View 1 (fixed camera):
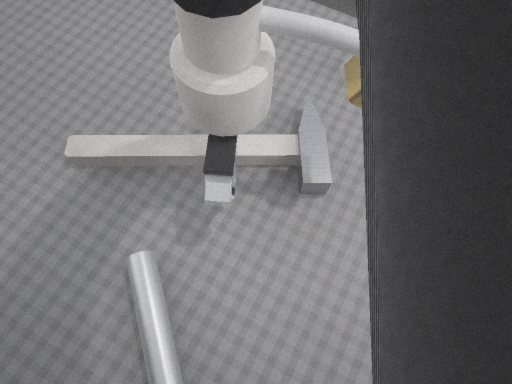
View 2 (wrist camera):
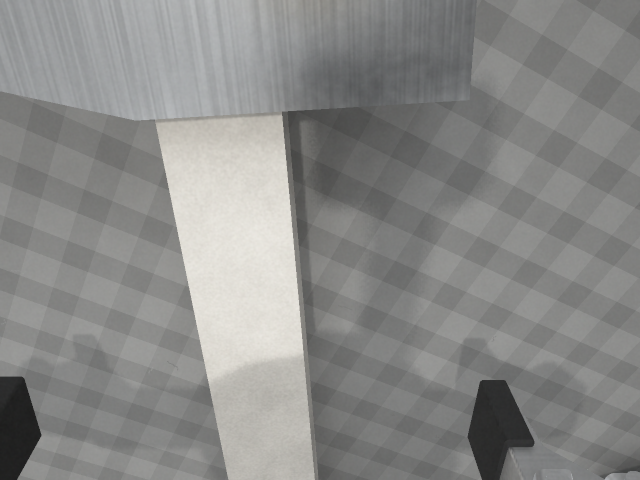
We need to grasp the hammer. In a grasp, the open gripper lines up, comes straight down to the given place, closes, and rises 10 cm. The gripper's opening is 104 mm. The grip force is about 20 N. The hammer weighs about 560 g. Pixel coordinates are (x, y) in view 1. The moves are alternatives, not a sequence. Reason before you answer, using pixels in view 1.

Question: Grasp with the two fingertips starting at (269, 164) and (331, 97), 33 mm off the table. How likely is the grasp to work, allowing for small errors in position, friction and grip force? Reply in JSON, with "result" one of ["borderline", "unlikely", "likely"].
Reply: Way in: clear.
Between the pads: nothing. They close 5 mm short of it.
Answer: {"result": "unlikely"}

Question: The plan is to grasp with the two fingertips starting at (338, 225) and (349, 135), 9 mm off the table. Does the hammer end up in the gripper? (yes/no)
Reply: Way in: clear.
Between the pads: nothing. They close 7 mm to the side of it.
Answer: no

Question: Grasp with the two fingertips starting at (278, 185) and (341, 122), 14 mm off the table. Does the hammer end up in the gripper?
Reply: Way in: clear.
The fingers overlap it by 13 mm from their tips.
Width at the pads: 54 mm
Once gripped, the pads press on it about 30° from head-on.
Weight: about 560 g
Center of mass: (295, 151), 15 mm horizontally from the middle of where it's gripped
The pads can hold that.
Answer: Yes
